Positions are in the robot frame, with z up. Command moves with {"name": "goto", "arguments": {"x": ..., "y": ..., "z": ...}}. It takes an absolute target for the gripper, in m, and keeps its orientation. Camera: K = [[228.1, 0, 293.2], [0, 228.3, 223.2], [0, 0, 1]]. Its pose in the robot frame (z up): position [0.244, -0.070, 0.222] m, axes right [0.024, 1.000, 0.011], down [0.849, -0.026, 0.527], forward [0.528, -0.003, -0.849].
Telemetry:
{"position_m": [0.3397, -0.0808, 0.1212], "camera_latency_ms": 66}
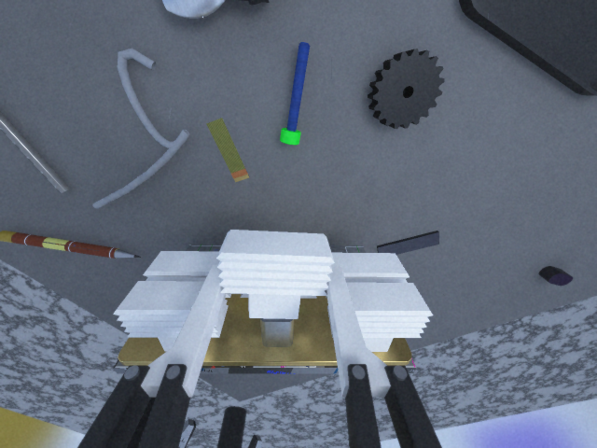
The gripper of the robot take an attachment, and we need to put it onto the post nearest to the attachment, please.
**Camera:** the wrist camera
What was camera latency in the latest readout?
66 ms

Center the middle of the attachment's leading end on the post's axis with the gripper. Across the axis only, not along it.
{"name": "goto", "arguments": {"x": 0.3398, "y": -0.0793, "z": 0.1180}}
